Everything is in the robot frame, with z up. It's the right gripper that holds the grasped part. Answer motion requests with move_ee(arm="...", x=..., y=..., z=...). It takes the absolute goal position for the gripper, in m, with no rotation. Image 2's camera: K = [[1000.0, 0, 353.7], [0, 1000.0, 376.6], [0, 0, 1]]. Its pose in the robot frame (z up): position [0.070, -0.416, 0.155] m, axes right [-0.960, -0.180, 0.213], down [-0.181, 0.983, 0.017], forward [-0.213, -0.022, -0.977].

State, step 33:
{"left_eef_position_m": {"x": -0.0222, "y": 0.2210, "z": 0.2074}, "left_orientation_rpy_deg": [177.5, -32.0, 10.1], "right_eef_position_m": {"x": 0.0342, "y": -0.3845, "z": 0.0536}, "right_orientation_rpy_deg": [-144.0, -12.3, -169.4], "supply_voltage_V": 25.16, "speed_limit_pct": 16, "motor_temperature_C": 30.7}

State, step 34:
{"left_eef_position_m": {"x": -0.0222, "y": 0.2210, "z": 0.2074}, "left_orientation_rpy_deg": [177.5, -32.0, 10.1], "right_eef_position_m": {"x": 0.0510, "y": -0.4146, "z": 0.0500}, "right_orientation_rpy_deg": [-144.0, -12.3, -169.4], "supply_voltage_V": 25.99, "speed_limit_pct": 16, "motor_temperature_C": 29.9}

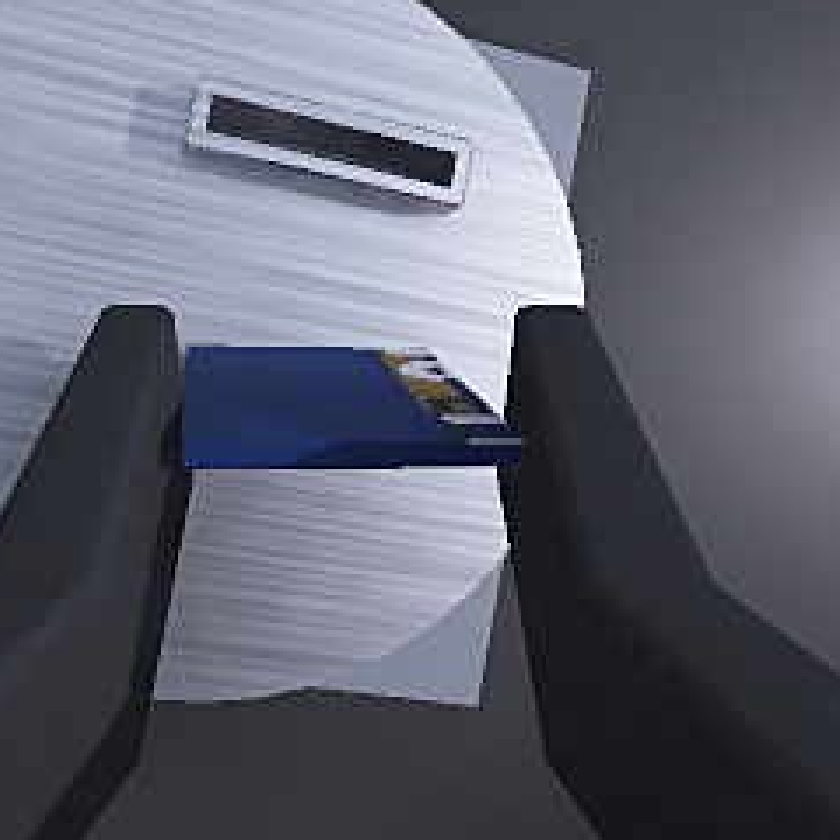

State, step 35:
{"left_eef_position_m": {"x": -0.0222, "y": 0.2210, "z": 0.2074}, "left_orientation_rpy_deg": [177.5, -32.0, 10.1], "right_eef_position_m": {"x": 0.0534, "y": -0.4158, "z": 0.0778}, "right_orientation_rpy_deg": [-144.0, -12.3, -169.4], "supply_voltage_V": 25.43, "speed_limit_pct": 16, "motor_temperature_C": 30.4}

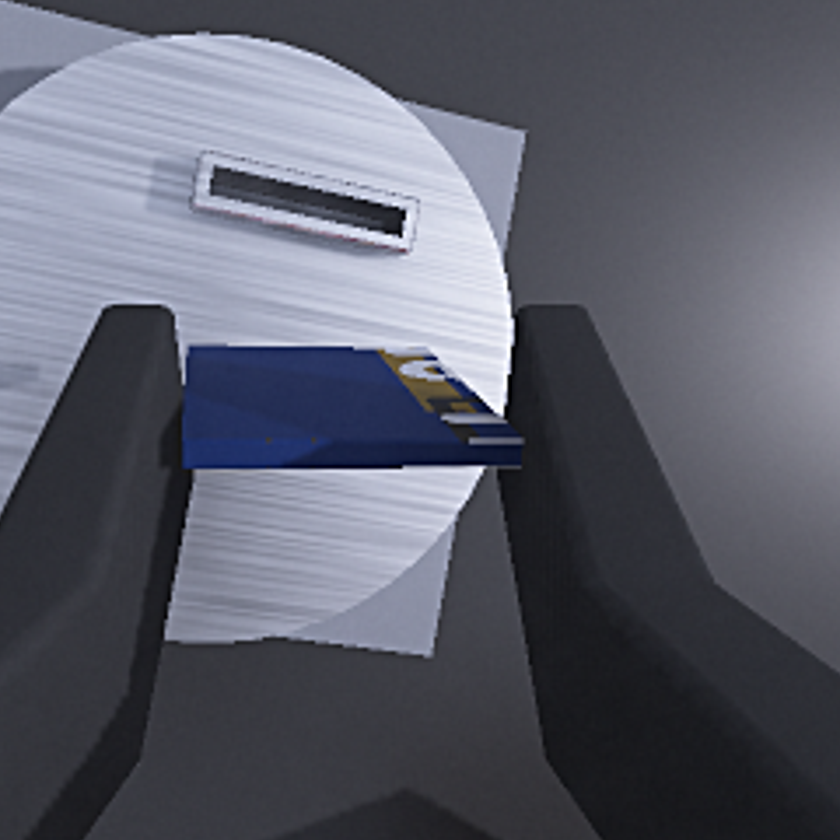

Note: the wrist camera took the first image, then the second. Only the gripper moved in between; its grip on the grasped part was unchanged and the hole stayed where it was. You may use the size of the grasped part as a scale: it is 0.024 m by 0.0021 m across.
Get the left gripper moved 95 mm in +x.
move_ee(arm="left", x=0.0728, y=0.2210, z=0.2074)
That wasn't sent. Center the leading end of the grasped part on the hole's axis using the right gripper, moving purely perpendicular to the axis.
move_ee(arm="right", x=0.0521, y=-0.4364, z=0.0778)
